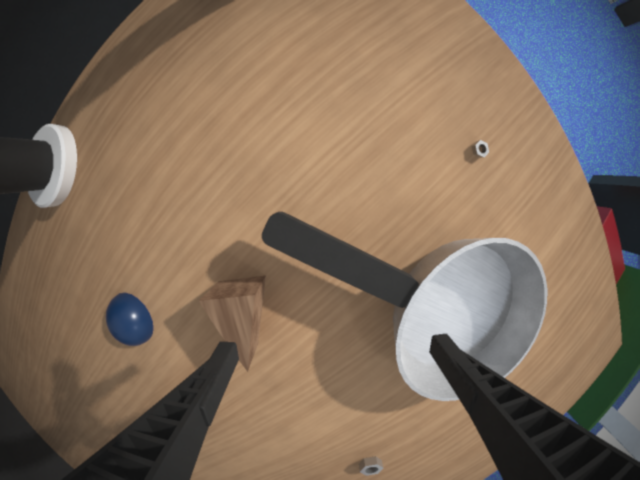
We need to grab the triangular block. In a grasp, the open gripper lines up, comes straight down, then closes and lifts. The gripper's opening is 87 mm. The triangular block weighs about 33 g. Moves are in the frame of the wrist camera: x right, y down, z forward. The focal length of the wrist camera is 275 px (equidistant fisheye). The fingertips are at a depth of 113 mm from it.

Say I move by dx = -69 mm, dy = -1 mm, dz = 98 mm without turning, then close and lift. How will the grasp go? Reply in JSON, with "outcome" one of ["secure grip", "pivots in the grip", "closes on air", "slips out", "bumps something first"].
{"outcome": "secure grip"}

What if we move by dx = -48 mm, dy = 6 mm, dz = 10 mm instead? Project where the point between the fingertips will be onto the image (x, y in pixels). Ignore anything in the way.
(236, 352)

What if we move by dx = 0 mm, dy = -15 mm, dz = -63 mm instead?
(353, 403)

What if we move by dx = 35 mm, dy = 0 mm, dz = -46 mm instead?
(456, 400)

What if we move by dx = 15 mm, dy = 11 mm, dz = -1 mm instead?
(368, 373)

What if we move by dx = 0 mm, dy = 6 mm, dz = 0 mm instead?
(335, 364)

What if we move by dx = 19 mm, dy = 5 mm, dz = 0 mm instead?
(378, 359)

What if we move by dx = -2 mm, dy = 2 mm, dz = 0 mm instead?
(330, 355)

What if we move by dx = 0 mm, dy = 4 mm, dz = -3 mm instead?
(336, 362)
